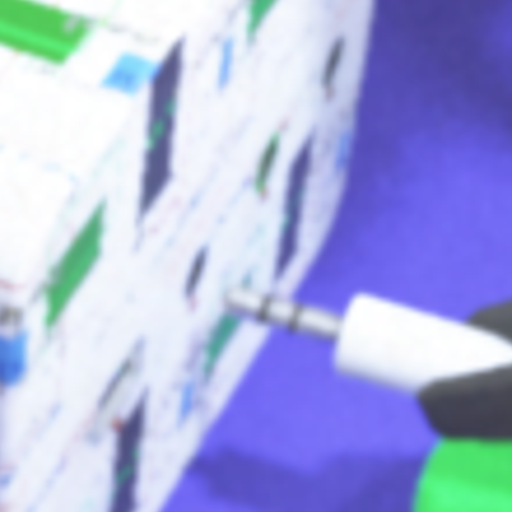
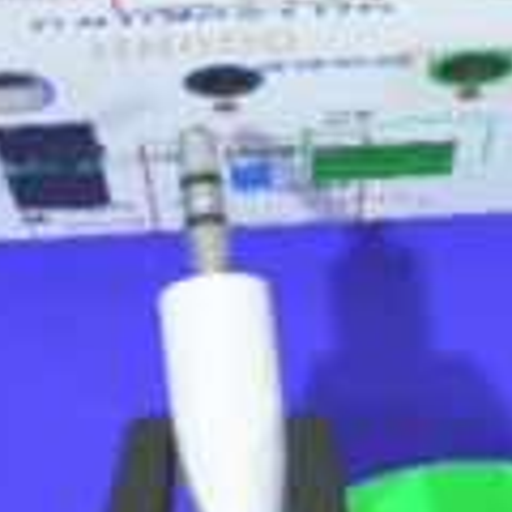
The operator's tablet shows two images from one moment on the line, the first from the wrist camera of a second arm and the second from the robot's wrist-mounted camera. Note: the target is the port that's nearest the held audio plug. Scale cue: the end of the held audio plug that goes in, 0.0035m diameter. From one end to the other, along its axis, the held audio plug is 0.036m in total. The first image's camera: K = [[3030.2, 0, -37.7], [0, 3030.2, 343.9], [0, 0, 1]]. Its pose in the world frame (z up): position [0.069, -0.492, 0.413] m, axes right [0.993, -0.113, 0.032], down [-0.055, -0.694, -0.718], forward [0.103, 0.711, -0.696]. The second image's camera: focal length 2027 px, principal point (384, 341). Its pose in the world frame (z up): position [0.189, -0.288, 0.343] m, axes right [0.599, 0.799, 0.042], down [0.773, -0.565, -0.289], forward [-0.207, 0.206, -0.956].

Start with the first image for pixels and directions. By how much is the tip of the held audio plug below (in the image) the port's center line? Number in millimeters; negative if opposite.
1.5
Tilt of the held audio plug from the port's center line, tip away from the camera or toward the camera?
toward
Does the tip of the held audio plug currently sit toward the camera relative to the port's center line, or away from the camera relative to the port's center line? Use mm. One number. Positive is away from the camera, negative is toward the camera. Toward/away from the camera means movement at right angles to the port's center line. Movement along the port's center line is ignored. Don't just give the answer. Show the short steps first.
The first image: tip at (225, 297), port at (195, 272)
The second image: tip at (195, 132), port at (223, 81)
Let g be the gap along the axis, d the offset away from the first image's camera, and s the offset downward in the first image
s ≈ 1.5 mm
In the first image it looks 4.0 mm out along the axis: 0.97 g + 0.23 d = 4.0
In the second image it looks -2.5 mm across the axis (right is positive): 0.73 d - 0.69 s = -2.5
Solving: g = 4.6 mm, d = -2.0 mm
=> -2.0
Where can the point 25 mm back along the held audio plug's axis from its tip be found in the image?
(445, 365)
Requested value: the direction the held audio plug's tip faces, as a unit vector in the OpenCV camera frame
[-0.92, -0.30, 0.25]
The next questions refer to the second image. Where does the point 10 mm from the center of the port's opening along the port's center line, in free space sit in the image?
(229, 193)
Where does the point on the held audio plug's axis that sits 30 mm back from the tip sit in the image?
(236, 486)
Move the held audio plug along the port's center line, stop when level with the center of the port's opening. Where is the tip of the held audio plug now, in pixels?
(192, 81)
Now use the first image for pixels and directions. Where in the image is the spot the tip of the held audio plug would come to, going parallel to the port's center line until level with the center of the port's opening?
(187, 283)
